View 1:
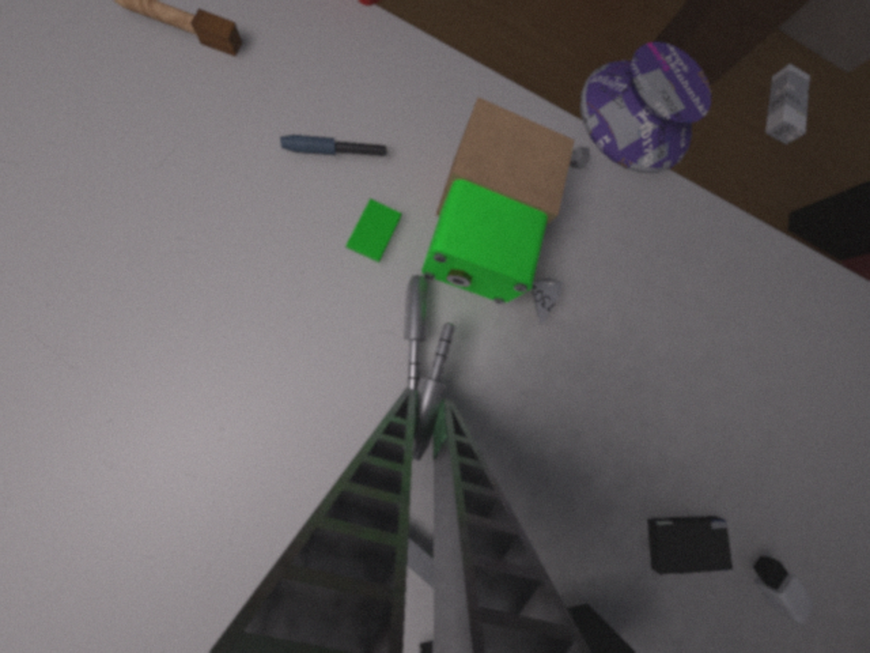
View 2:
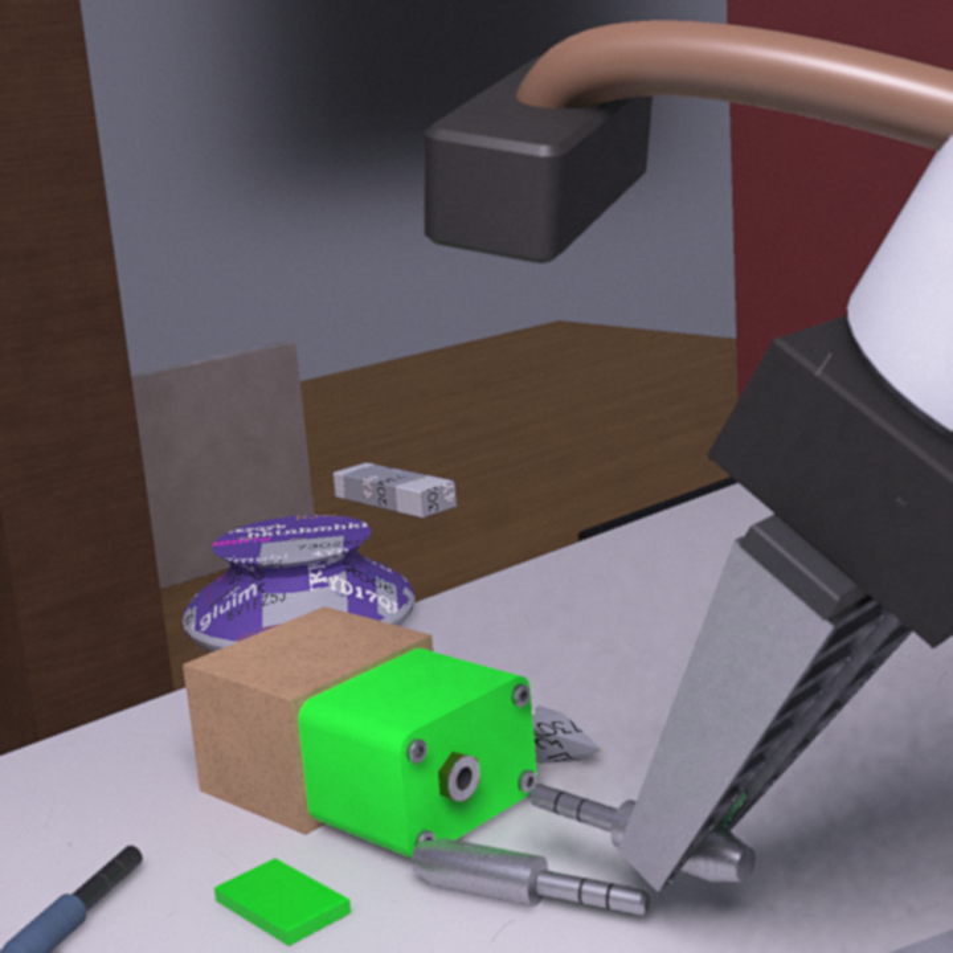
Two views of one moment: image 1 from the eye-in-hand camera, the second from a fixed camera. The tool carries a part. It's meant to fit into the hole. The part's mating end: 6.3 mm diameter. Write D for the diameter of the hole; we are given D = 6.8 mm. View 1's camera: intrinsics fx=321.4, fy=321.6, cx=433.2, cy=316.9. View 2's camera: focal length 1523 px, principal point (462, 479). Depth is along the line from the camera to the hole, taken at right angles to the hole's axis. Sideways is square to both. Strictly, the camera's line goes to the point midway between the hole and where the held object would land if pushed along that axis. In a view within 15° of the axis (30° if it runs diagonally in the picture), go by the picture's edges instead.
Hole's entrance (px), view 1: (458, 281)
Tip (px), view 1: (450, 324)
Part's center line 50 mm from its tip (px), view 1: (421, 423)
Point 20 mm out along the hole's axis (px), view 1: (448, 316)
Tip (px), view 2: (534, 794)
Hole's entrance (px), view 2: (464, 778)
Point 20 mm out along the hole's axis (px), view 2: (519, 797)
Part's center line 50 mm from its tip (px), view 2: (691, 846)
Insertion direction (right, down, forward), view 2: [-0.74, -0.12, 0.66]
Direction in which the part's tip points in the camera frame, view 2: [-0.74, -0.12, 0.67]
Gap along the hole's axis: 23.8 mm
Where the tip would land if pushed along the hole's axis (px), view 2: (468, 771)
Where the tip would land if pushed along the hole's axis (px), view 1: (462, 281)
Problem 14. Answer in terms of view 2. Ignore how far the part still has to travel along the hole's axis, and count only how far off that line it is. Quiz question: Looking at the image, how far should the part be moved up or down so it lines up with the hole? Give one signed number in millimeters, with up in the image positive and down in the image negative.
-2.1 mm
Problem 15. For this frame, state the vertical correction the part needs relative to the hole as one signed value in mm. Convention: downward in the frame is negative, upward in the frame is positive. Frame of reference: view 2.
-2.1 mm
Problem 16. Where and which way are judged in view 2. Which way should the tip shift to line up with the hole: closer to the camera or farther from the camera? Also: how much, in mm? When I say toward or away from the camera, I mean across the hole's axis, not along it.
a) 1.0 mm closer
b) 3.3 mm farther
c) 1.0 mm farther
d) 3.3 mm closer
a
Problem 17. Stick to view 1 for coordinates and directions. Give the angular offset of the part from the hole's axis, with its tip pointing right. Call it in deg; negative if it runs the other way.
0
